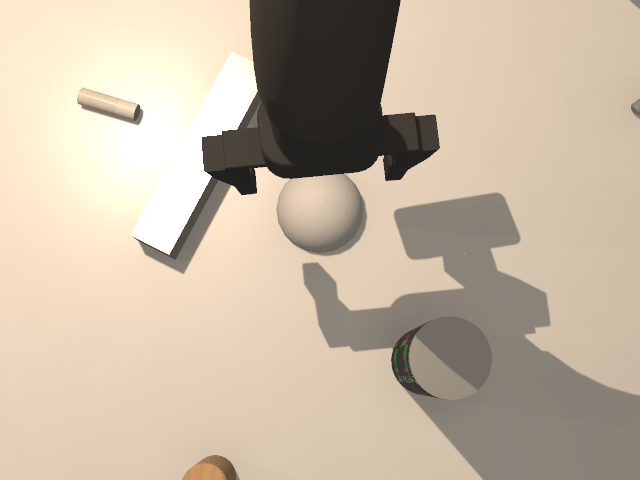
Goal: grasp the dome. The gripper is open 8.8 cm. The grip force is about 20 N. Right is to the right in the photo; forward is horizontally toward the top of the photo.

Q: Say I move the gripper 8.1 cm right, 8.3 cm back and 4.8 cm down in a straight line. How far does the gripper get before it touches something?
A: All the way
